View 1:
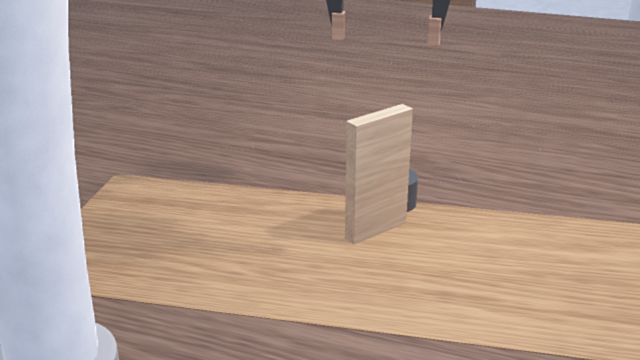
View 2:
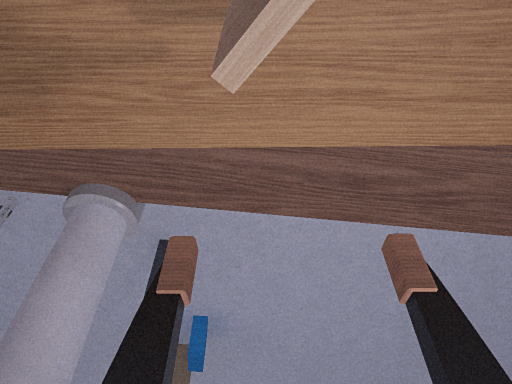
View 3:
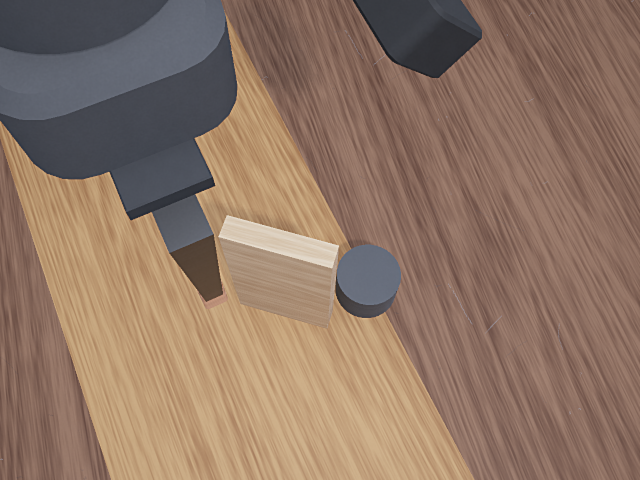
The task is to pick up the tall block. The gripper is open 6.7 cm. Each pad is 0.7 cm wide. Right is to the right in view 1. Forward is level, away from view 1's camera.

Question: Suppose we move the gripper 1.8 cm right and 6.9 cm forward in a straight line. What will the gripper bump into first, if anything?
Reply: Nothing
